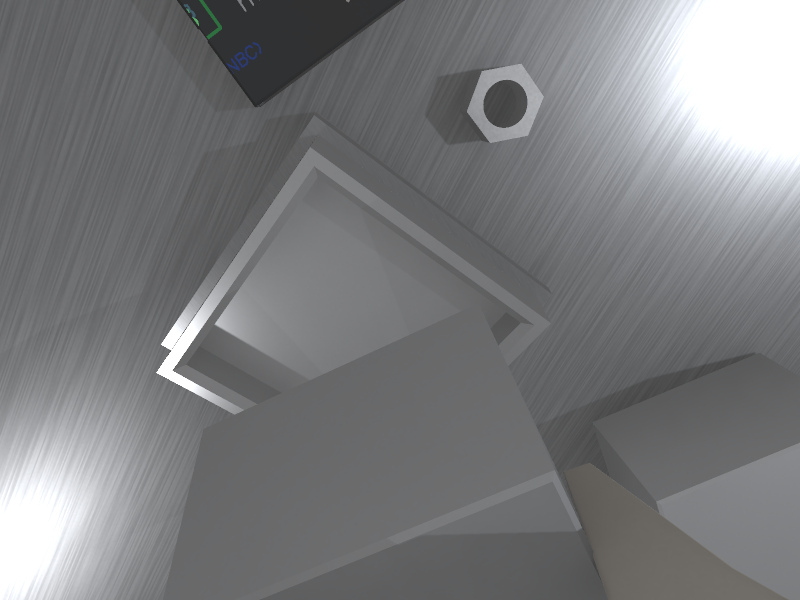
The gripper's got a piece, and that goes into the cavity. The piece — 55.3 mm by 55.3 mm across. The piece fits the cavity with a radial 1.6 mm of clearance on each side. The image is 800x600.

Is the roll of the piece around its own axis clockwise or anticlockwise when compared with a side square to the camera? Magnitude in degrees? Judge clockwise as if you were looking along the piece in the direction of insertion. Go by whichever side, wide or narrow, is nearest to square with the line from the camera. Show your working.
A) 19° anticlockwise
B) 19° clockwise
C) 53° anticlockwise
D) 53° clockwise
Across its leading end, its midline runs from (286, 504) to (521, 404)
Square to the camera, that would run from (270, 479) to (528, 433)
So it's rolled about 19° anticlockwise
So: A
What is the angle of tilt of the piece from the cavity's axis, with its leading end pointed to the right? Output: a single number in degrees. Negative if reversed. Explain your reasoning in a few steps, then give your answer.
Leading end at (400, 456)
20 mm back along its center line: (415, 543)
If it were straight, that would be at (403, 537)
The difference has a component of 12.3 px to the right
At about 5.73 px/mm, that's 12.3 / 5.73 = 2.1 mm
Its tail end leans asin(2.1 / 20) = 6° that way, so its leading end points to the left
So: -6
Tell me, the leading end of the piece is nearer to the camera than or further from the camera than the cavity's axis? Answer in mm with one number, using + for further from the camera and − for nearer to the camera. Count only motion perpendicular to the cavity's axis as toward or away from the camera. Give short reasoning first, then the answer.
Leading end at (400, 456), cavity at (350, 348)
Gap along the axis ≈ 26.9 mm
Pushed straight in, it lands at (398, 380)
Its miss has a component of 30.6 px further from the camera
Scale that way ≈ 3.43 px/mm
Offset = 30.6 / 3.43 = 8.9 mm
So: 8.9
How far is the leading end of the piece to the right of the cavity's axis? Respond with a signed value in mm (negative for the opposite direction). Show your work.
Leading end at (400, 456), cavity at (350, 348)
Gap along the axis ≈ 26.9 mm
Pushed straight in, it lands at (398, 380)
Its miss has a component of 48.1 px to the right
Scale that way ≈ 4.09 px/mm
Offset = 48.1 / 4.09 = 11.8 mm
So: 11.8
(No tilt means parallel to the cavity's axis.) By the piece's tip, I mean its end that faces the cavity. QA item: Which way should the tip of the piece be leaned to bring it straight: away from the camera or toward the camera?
The tip should be leaned 5° away from the camera.
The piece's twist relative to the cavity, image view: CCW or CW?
CW
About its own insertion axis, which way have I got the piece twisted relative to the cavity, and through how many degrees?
Clockwise, through 27 degrees.
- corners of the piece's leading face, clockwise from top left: (210, 426), (474, 306), (558, 480), (346, 565)
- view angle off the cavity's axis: 32°
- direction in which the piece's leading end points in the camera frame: [-0.13, -0.53, 0.84]
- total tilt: 8°
